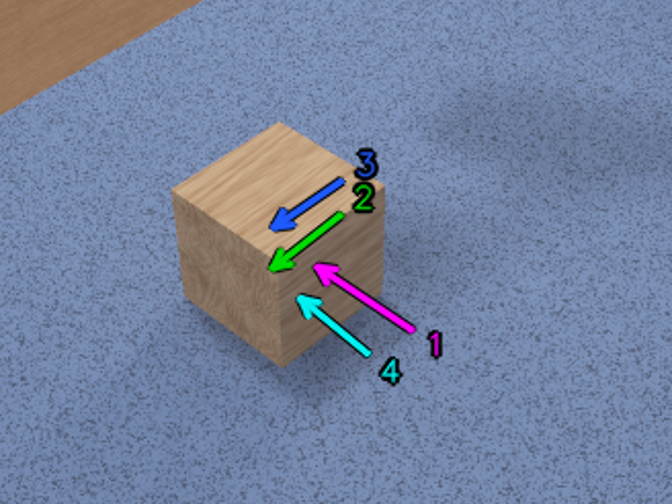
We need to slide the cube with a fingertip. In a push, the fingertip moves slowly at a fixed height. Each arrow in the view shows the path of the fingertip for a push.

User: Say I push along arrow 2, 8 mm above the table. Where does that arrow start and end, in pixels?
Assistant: From [340, 215] to [273, 267]

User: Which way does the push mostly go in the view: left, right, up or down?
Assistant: left

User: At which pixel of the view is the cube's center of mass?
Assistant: [280, 243]

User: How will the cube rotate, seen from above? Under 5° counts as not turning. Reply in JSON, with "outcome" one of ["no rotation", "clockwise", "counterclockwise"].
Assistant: {"outcome": "counterclockwise"}
